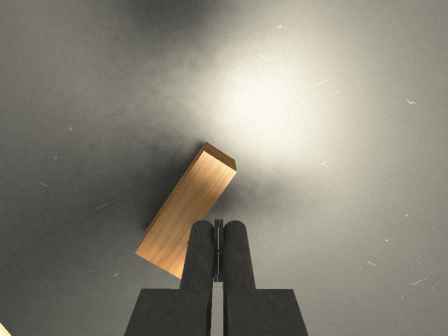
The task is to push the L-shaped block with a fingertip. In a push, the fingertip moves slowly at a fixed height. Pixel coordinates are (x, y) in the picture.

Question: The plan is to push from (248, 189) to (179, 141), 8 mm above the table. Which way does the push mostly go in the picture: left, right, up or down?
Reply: left

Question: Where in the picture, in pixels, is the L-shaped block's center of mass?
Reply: (188, 215)

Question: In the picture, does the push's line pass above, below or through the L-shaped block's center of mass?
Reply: Above it

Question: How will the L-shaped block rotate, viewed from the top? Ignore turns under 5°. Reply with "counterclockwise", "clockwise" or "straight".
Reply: counterclockwise
